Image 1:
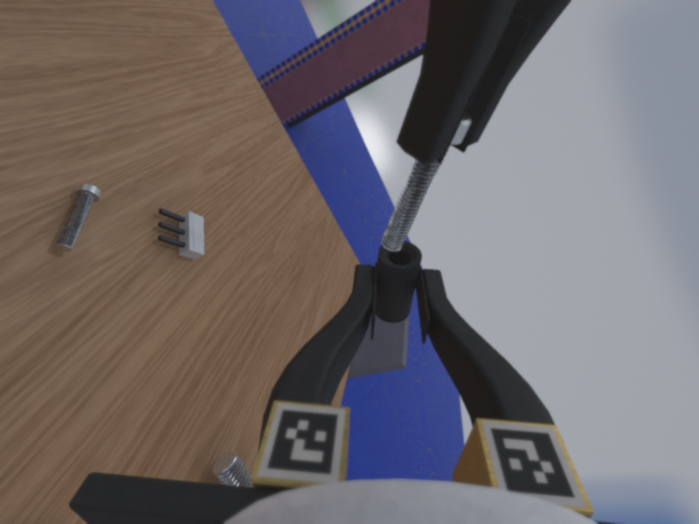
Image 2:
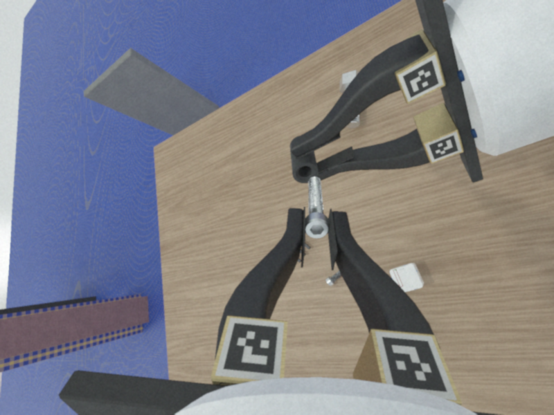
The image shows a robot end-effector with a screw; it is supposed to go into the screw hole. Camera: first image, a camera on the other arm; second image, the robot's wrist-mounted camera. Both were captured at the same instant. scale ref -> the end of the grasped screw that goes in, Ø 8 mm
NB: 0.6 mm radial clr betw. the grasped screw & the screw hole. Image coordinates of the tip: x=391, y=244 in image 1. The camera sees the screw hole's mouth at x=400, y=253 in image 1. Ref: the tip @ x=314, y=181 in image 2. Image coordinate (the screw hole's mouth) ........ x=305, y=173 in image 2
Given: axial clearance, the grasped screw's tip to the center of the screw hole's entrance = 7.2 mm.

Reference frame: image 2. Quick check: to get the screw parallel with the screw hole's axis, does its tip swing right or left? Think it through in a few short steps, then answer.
Tip at x=314, y=181
30 mm back along its center line: x=315, y=208
If it were straight, that would be at x=320, y=216
The difference has a component of 3.7 px left
At about 1.83 px/mm, that's 3.7 / 1.83 = 2.0 mm
Its back end leans asin(2.0 / 30) = 4° that way, so its tip points right
So: Left

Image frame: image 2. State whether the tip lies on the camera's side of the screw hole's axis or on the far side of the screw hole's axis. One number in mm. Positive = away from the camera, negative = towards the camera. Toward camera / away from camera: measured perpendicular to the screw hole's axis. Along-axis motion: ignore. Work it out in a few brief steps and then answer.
Image 2: tip at x=314, y=181, screw hole at x=305, y=173
Image 1: tip at x=391, y=244, screw hole at x=400, y=253
Let g be the gap along the axis, d the offset away from image 2's camera, and s the offset to the right in image 2
s ≈ 4.9 mm
In image 2 it looks 6.2 mm out along the axis: 0.62 g + 0.78 d - 0.02 s = 6.2
In image 1 it looks -3.7 mm across the axis (right is positive): -0.95 d - 0.3 s = -3.7
Solving: g = 7.2 mm, d = 2.3 mm
So: 2.3

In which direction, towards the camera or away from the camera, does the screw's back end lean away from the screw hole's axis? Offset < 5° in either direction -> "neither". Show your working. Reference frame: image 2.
Tip at x=314, y=181
30 mm back along its center line: x=315, y=208
If it were straight, that would be at x=320, y=216
The difference has a component of 7.8 px towards the camera
At about 1.23 px/mm, that's 7.8 / 1.23 = 6.3 mm
Its back end leans asin(6.3 / 30) = 12° that way, so its tip points away from the camera
So: Towards

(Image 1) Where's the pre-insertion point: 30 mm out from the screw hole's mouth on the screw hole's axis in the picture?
x=411, y=184

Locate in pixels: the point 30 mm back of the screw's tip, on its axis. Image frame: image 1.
x=422, y=172

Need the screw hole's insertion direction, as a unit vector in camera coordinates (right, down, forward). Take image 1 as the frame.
[-0.02, 0.71, 0.70]

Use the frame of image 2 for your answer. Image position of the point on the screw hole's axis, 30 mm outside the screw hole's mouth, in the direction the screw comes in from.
x=310, y=205

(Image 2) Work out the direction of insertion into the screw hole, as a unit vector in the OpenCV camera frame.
[-0.03, -0.73, 0.68]

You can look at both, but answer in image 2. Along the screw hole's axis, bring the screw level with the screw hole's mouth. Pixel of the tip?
x=313, y=174

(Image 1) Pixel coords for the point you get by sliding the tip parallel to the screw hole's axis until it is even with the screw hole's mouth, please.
x=389, y=259
